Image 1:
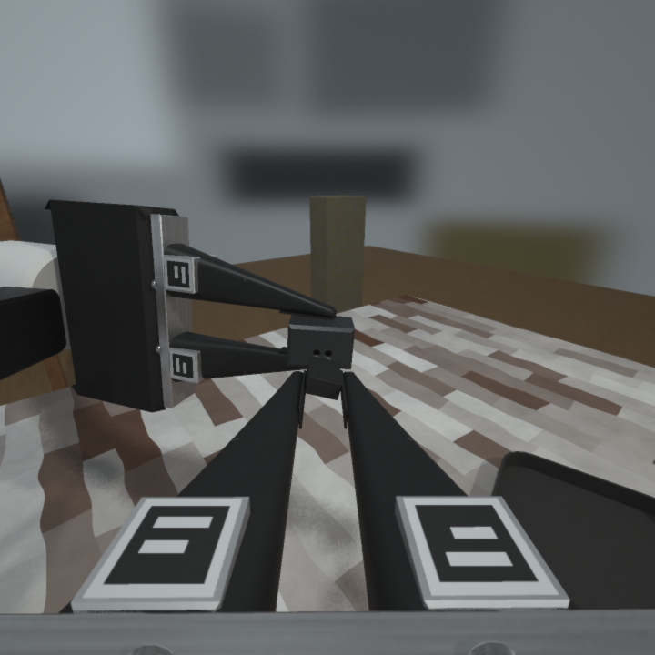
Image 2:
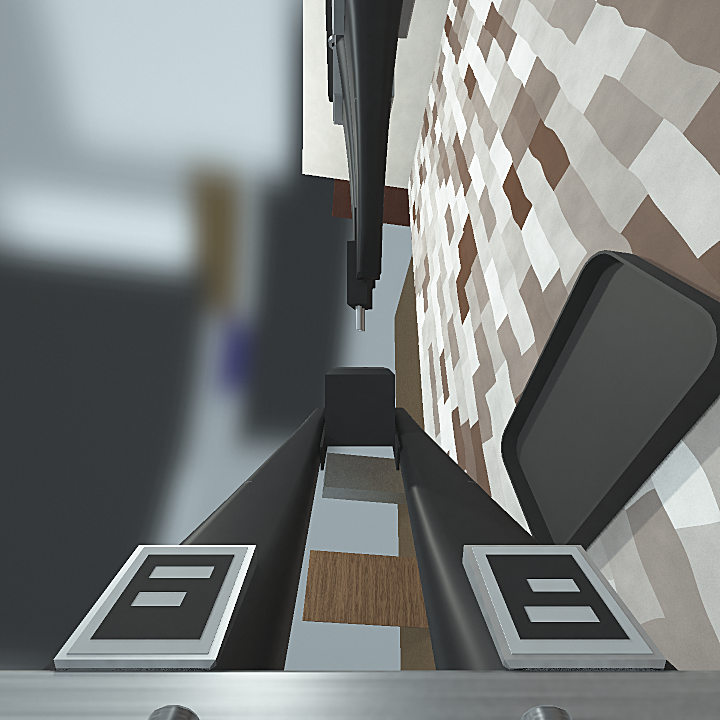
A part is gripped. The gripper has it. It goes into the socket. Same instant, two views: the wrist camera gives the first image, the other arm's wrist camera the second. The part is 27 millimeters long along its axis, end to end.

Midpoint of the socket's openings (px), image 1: (322, 353)
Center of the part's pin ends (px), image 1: (322, 358)
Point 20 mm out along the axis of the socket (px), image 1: (322, 372)
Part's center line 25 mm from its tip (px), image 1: (323, 386)
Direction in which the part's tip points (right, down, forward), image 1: [-0.02, -0.28, 0.96]
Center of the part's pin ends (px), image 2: (360, 330)
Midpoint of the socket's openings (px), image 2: (367, 367)
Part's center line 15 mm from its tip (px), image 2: (360, 282)
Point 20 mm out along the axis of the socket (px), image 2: (367, 303)
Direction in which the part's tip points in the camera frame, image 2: [0.00, 1.00, -0.01]
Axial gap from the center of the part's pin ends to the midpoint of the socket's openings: 12 mm
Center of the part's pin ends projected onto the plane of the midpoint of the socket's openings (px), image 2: (360, 367)
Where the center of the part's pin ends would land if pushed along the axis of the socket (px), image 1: (322, 348)
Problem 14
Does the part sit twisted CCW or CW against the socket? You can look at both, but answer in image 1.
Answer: It sits twisted 11° CW.
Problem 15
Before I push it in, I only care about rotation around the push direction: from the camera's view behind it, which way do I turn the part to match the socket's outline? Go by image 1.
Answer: Counterclockwise
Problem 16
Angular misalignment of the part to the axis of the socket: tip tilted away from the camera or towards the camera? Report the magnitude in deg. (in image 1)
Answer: 0°
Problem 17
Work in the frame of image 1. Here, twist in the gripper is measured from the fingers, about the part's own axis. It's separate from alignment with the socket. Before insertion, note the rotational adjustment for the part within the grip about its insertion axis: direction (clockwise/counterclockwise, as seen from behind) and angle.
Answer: Counterclockwise, 14°
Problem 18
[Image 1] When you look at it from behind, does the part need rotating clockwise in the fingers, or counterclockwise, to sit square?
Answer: counterclockwise
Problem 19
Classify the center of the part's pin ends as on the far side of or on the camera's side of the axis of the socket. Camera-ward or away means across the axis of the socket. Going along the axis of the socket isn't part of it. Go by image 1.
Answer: Camera's side
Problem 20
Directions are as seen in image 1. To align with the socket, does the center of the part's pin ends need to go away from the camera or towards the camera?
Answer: Away
